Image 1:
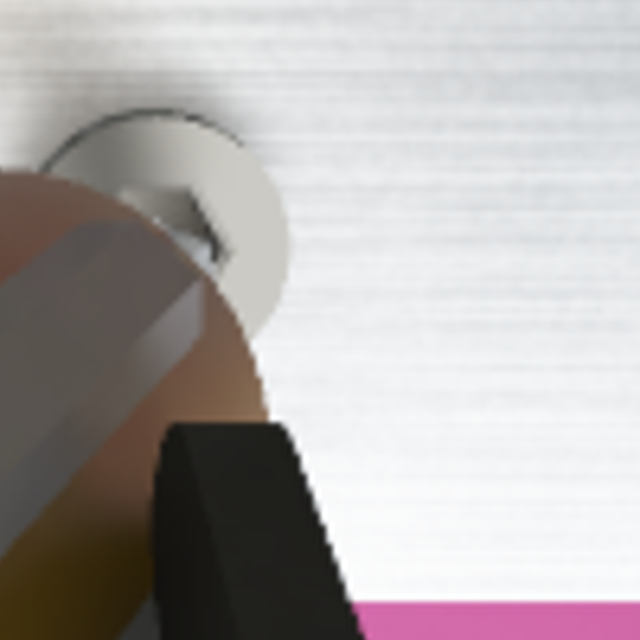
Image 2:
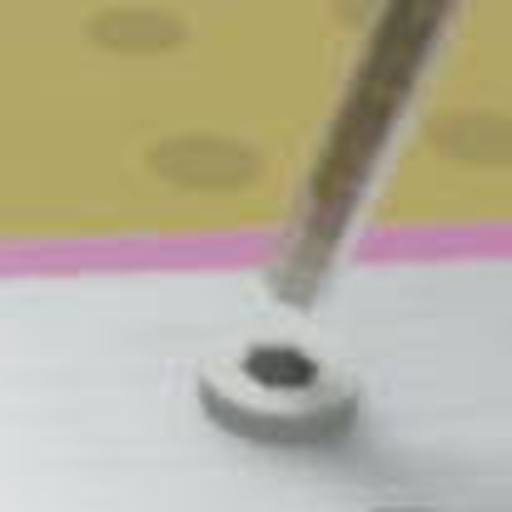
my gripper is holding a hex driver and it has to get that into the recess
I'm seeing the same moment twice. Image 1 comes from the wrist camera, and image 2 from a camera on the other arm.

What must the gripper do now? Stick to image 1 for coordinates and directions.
Swing the hex driver's back end 15 deg right, pivoting on its tip. Roll it 19 deg counterclockwise, as seen from its back end. Then guide it straight in.

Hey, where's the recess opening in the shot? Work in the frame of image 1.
[157, 249]

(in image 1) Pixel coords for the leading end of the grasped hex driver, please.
[163, 279]

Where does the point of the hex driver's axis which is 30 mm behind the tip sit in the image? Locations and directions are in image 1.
[50, 388]

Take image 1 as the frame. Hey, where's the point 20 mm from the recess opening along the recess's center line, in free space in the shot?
[200, 310]

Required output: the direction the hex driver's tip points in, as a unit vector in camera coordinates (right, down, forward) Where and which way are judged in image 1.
[0.27, -0.14, 0.95]

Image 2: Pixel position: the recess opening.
[281, 364]

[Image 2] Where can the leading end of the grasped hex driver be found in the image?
[293, 293]

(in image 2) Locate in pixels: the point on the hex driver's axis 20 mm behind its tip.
[385, 86]

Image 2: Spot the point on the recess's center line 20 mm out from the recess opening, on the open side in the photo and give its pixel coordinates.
[306, 163]

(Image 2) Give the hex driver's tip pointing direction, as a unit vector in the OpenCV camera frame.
[-0.27, 0.79, 0.56]

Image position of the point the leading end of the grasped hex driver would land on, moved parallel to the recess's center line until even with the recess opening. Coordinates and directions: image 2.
[284, 360]

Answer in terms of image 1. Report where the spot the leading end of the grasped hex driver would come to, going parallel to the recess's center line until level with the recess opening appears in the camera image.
[149, 258]
